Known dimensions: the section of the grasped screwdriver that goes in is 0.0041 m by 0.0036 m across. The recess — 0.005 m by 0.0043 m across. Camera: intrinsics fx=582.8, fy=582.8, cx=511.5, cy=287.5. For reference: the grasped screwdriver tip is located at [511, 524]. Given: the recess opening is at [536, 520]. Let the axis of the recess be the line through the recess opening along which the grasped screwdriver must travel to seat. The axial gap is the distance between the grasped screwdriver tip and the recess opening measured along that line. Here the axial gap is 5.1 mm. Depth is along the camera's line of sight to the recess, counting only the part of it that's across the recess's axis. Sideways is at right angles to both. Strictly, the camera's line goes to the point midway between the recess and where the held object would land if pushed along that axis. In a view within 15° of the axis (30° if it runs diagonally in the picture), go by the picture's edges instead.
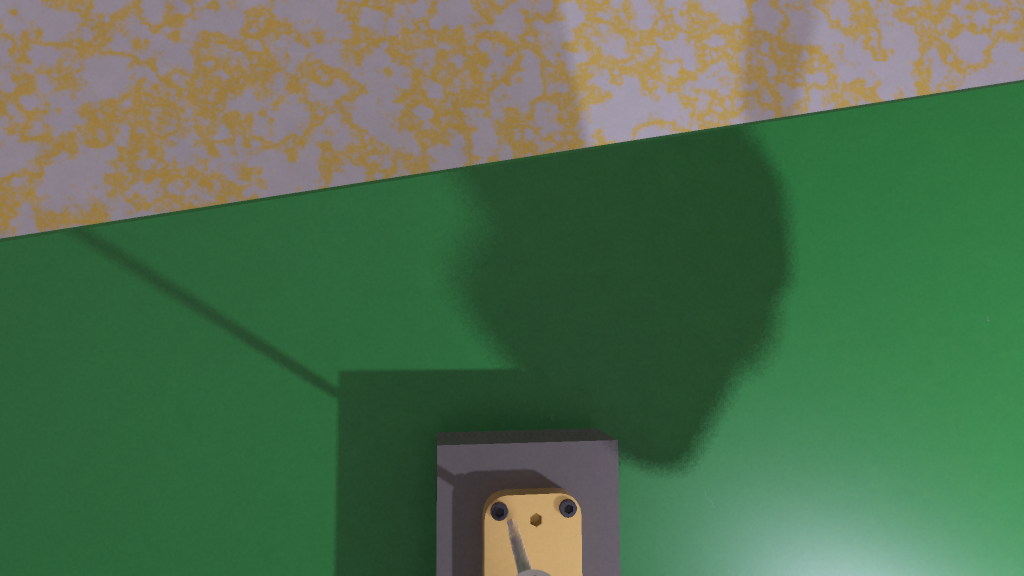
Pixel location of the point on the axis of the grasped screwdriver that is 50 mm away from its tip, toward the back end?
[523, 568]

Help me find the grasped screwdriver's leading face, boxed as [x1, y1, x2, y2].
[506, 518, 516, 529]

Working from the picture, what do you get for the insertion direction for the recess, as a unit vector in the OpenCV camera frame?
[-0.13, 0.08, 0.99]

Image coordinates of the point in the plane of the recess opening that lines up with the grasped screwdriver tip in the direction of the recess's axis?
[509, 519]

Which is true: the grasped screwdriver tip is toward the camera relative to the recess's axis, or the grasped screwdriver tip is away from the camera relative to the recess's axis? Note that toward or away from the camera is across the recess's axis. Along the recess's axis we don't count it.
toward

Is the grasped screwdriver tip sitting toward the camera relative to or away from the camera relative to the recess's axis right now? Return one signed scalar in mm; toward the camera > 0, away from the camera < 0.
5.1

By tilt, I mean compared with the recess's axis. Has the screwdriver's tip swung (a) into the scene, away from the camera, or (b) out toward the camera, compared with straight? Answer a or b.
a

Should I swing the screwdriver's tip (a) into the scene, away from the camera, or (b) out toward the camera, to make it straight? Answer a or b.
b

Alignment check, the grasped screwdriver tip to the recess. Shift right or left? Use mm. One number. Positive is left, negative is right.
-8.8

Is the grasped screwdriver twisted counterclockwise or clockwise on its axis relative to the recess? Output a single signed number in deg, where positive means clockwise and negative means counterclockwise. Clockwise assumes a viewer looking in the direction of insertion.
0.0

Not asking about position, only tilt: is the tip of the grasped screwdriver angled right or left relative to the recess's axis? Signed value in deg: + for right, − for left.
1.5

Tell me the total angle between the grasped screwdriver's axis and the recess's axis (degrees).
5.4°
